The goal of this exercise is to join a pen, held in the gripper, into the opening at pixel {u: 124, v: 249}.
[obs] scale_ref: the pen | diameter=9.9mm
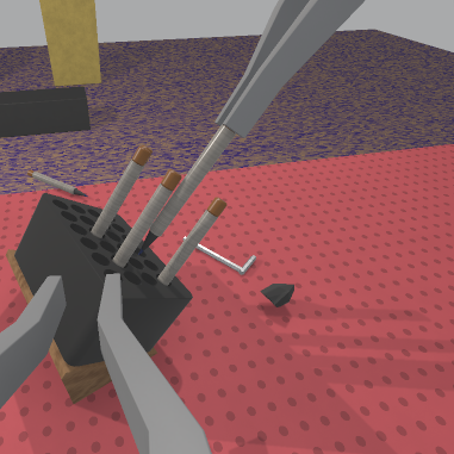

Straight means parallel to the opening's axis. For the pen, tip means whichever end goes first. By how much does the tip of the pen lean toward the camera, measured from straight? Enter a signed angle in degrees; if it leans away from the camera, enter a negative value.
-6.6°
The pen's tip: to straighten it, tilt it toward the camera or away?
Toward, by 6.6°.
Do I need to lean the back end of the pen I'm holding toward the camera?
No.
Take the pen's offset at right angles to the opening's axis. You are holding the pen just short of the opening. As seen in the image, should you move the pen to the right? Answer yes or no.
No
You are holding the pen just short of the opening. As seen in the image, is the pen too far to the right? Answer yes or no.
Yes
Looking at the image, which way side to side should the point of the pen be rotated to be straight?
Right
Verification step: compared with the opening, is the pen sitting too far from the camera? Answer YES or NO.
NO
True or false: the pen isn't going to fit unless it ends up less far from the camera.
False
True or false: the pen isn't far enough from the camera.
True
